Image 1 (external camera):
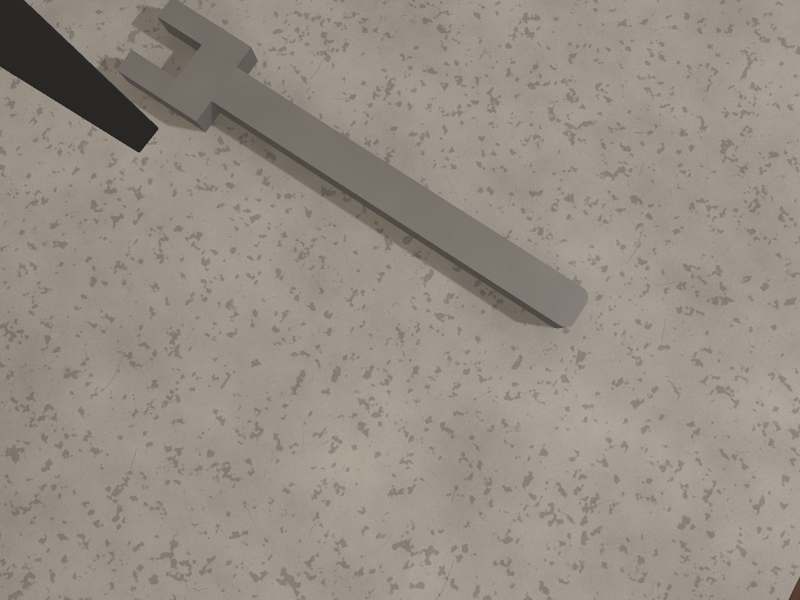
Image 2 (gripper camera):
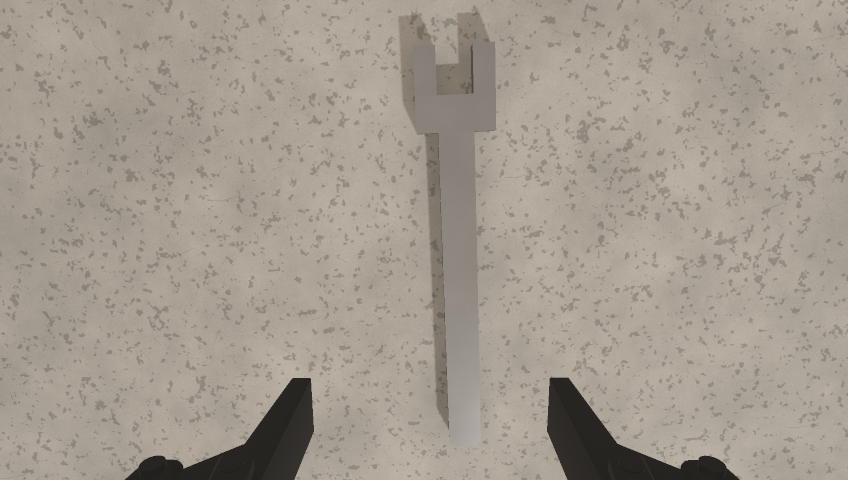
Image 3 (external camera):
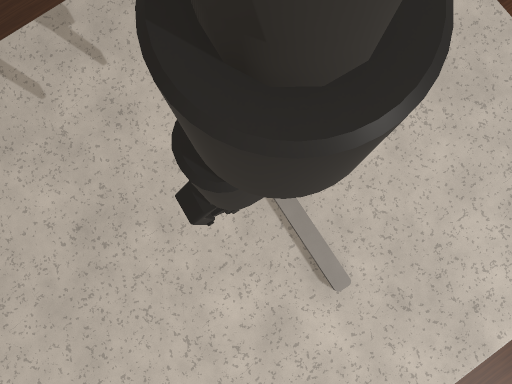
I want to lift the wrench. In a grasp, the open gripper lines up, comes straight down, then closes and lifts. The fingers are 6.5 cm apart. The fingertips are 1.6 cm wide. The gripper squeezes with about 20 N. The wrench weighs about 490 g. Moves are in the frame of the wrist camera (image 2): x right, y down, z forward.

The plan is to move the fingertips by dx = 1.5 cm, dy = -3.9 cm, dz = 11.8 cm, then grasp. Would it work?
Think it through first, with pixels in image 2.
Open fingertips: (394, 252) and (517, 252)
Their height above the table: 3.2 cm
Way in: clear.
Between the pads: nothing. They close 2.1 cm short of it.
Answer: No

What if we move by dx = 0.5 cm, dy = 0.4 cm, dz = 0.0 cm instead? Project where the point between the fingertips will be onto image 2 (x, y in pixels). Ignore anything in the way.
(448, 420)

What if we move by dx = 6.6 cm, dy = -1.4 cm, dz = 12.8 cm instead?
(546, 297)
